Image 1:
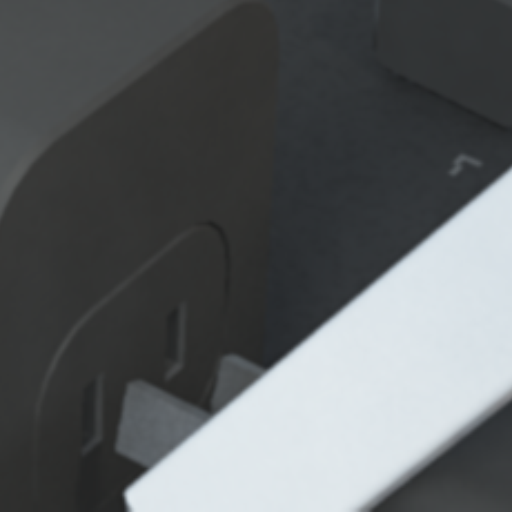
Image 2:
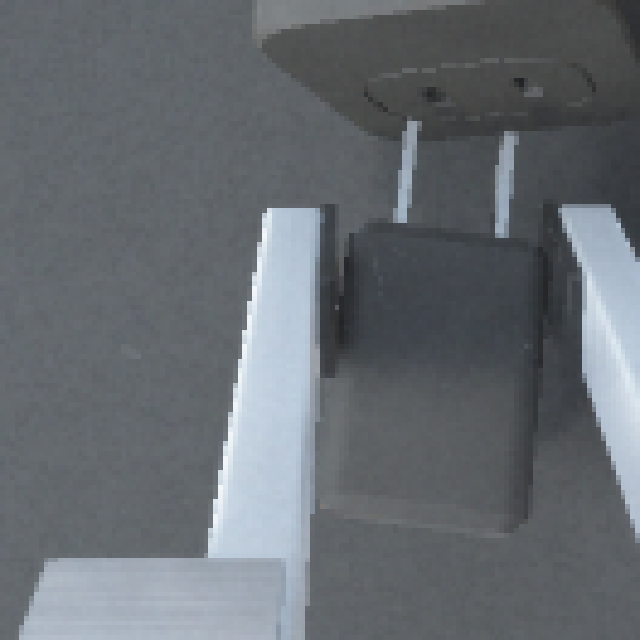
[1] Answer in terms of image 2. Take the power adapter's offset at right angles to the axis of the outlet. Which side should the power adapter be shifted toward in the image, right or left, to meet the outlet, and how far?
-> Right, 2.8 mm
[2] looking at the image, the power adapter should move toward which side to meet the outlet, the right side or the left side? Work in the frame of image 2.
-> the right side
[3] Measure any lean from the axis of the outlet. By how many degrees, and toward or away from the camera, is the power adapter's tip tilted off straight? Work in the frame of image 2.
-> 3.2 degrees, away from the camera.
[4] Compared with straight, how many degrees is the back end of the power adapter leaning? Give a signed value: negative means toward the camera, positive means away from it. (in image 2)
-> -3.2°
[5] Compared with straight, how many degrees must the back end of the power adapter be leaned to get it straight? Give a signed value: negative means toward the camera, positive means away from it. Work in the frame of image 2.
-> +3.2°
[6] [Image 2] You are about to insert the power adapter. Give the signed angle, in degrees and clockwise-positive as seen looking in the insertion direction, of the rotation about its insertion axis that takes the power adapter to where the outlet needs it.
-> -19.3°
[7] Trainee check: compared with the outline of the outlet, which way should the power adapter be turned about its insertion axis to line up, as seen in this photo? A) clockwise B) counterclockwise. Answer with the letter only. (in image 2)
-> B
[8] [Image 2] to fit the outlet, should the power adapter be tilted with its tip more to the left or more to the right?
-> left
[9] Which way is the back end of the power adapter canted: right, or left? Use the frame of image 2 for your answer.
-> It's canted left.
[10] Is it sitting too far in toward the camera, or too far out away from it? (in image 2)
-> Too far in toward the camera
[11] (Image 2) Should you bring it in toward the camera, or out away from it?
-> Out away from it
